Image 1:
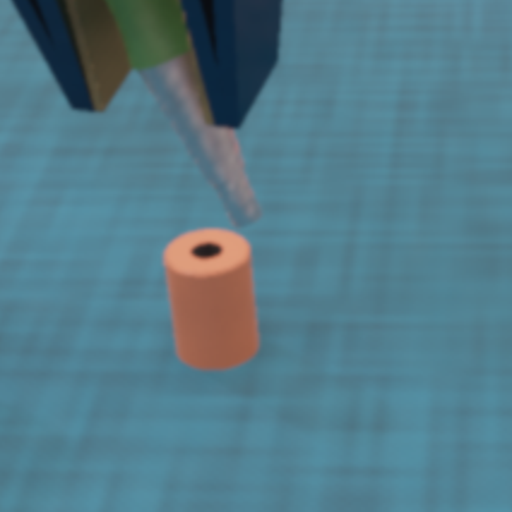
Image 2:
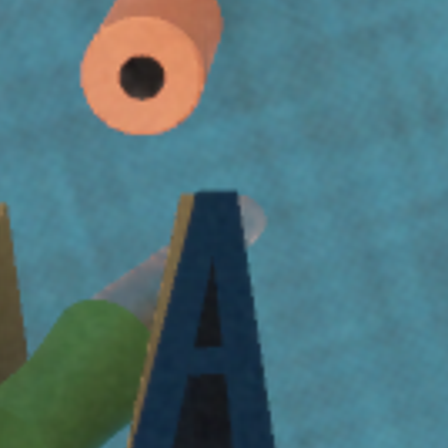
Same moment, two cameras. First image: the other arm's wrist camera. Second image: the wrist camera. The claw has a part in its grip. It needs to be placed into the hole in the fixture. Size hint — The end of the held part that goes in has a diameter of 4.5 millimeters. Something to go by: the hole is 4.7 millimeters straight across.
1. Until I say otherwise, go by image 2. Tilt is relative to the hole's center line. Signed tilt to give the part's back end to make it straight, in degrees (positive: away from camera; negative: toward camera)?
-8°
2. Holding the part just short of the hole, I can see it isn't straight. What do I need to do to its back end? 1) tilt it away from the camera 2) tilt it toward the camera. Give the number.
2
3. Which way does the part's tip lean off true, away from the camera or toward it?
Toward
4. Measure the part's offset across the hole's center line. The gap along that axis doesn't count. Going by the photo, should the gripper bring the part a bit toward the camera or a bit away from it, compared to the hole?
A bit toward the camera, 5.1 mm.
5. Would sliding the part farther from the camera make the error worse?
Yes
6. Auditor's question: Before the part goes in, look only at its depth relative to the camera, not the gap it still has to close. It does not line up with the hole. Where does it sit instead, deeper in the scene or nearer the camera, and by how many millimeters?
Deeper in the scene, 5.1 mm
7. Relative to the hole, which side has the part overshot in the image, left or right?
Right
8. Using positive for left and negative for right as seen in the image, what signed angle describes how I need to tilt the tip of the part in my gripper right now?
19°
